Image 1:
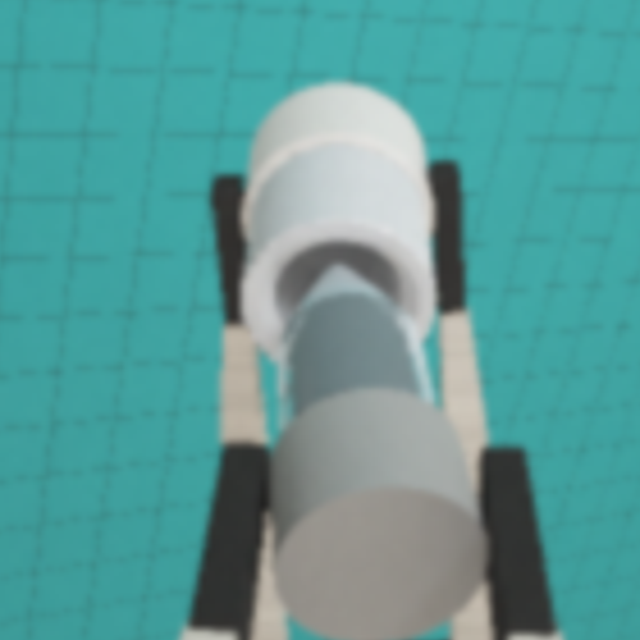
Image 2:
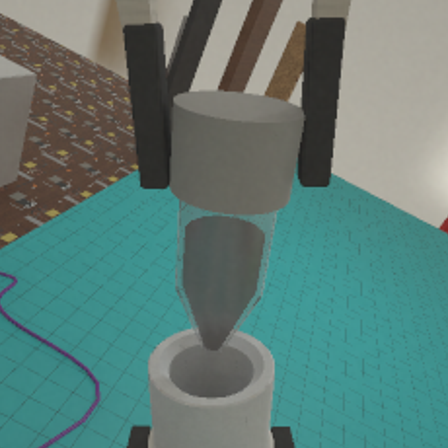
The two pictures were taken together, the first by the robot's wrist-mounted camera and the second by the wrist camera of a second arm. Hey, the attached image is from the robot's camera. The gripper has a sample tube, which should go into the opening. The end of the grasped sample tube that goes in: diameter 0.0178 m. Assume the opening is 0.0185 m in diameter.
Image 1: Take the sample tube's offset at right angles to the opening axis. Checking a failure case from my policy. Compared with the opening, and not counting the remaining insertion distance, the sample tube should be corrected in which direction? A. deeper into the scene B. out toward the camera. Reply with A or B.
A
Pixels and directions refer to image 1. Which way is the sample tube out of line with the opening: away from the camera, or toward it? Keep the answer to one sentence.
It is out of line toward the camera.
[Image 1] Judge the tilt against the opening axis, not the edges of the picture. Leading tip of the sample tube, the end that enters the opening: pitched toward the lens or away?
Toward the lens
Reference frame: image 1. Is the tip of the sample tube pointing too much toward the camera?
Yes
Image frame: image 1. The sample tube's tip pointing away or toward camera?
toward
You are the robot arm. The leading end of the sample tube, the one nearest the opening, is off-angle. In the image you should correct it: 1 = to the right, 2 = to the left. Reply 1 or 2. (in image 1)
1
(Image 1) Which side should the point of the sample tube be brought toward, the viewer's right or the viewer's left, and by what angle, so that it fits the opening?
The viewer's right, 5°
